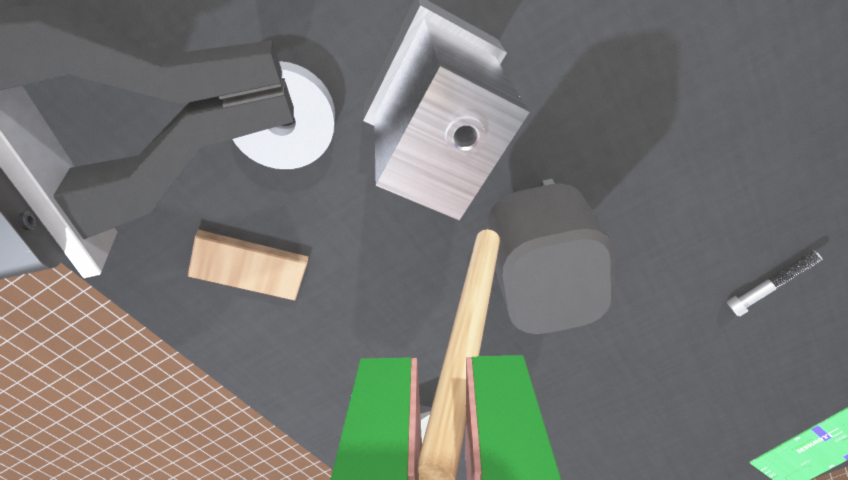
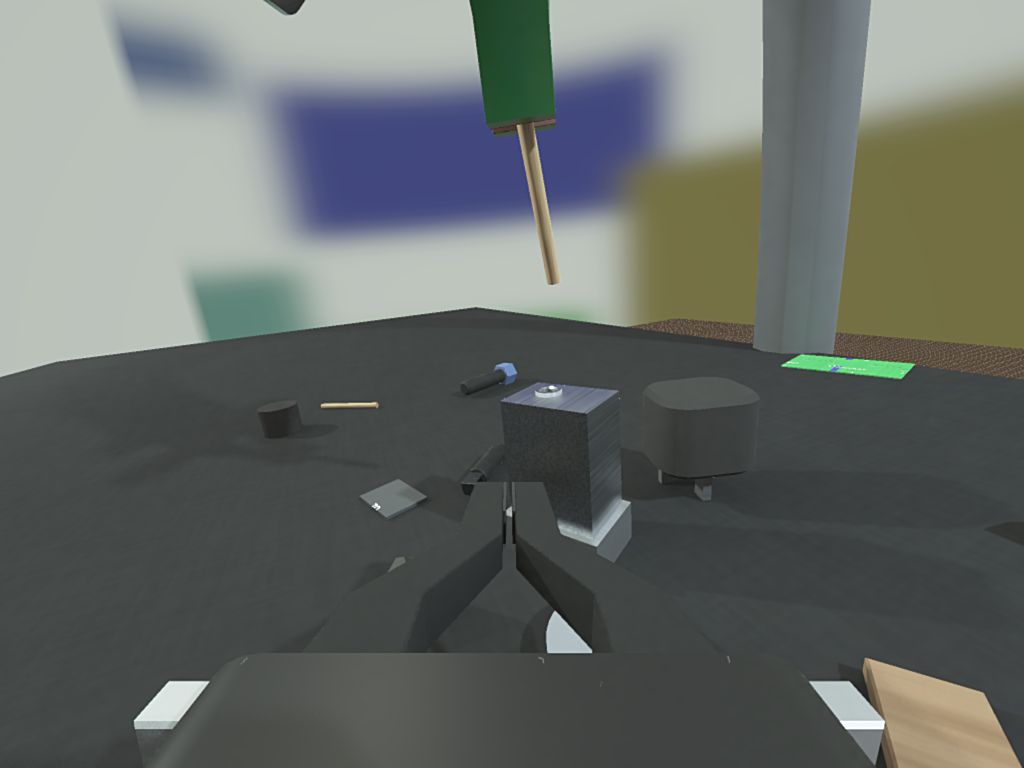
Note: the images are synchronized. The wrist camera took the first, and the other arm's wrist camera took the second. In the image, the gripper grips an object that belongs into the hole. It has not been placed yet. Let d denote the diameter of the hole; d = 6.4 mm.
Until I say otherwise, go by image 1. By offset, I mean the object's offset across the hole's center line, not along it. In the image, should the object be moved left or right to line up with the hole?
Right
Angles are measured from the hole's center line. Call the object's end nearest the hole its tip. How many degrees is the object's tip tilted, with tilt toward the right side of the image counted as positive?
14°
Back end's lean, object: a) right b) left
b
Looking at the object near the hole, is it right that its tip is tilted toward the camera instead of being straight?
No
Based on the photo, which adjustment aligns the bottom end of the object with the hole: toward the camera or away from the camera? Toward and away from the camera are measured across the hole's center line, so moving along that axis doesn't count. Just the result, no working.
toward
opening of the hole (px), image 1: (465, 137)
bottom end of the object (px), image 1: (487, 240)
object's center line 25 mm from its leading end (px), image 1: (472, 308)
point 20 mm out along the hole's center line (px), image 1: (477, 172)
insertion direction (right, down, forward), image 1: [-0.08, -0.56, 0.82]
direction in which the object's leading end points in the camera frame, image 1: [0.20, -0.47, 0.86]
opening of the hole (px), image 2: (548, 389)
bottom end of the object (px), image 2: (554, 282)
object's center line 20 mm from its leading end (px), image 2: (543, 226)
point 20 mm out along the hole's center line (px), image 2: (544, 339)
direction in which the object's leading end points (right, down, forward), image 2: [0.23, 0.83, 0.50]
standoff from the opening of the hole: 40.8 mm
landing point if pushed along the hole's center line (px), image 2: (560, 389)
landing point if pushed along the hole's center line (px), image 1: (461, 154)
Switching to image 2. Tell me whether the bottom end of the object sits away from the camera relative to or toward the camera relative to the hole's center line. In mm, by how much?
1.3 mm toward
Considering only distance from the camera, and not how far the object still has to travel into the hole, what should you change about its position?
Move it farther from the camera
